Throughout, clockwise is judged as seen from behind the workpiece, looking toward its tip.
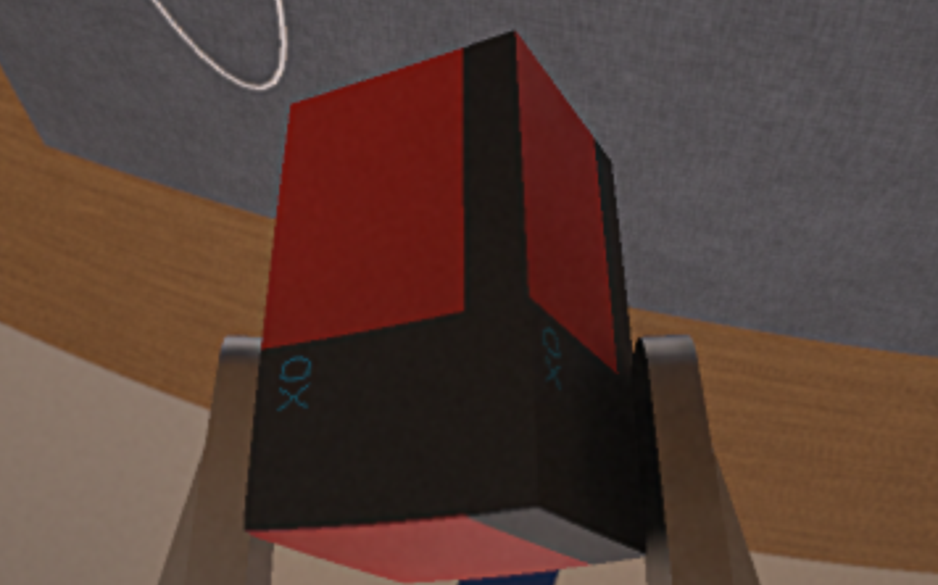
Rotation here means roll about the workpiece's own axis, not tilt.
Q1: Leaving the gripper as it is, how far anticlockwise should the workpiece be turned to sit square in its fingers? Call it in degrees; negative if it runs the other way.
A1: -27
